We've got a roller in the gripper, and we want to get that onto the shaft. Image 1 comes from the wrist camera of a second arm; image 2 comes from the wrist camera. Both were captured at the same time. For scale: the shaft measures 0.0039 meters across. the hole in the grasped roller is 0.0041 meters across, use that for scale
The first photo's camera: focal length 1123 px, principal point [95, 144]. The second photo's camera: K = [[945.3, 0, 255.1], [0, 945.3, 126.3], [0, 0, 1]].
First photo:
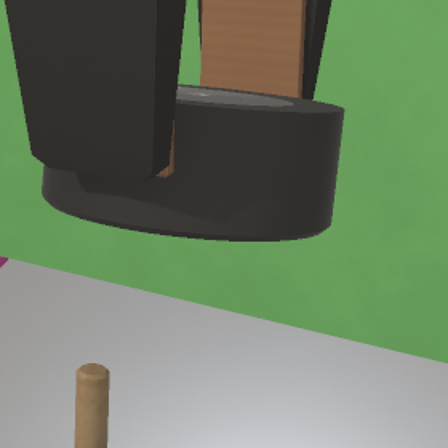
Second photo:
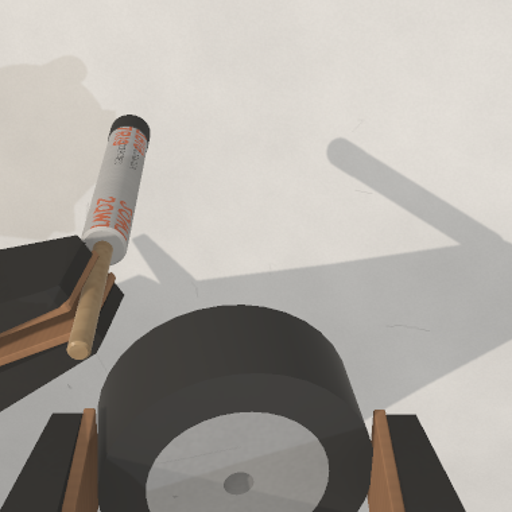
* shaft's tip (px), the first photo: [93, 369]
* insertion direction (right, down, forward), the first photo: [-0.03, 0.97, 0.24]
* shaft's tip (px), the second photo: [78, 352]
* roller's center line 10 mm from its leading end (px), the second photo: [233, 454]
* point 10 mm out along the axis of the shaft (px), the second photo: [68, 395]
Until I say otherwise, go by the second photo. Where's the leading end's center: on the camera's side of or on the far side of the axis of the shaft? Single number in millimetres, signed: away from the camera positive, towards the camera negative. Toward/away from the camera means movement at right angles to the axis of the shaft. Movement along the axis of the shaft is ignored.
-4.0
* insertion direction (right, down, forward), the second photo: [-0.01, -0.44, 0.90]
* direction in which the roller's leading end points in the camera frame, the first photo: [-0.09, 0.99, 0.12]
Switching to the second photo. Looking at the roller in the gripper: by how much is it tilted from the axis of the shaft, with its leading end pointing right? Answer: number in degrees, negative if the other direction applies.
-8
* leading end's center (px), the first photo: [184, 211]
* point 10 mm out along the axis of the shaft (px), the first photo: [95, 287]
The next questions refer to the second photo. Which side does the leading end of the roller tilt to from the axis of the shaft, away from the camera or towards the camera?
away
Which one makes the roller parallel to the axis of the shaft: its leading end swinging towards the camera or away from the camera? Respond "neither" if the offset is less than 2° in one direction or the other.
neither
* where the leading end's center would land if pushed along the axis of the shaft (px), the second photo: [226, 349]
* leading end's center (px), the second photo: [224, 405]
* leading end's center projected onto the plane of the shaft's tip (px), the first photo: [180, 302]
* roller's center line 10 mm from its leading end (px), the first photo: [192, 135]
